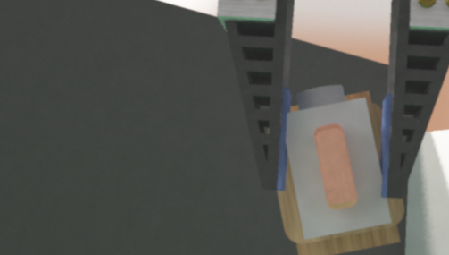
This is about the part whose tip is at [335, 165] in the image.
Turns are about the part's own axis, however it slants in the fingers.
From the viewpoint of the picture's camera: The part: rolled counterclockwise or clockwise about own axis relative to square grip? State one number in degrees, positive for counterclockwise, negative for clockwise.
15

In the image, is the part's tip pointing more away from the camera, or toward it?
Toward

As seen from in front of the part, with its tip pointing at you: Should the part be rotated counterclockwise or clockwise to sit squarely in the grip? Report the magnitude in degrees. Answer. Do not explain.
15 degrees clockwise

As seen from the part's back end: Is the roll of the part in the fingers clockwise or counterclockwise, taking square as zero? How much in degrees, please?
15 degrees clockwise

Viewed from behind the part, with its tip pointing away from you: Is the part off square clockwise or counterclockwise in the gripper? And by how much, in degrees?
15 degrees clockwise
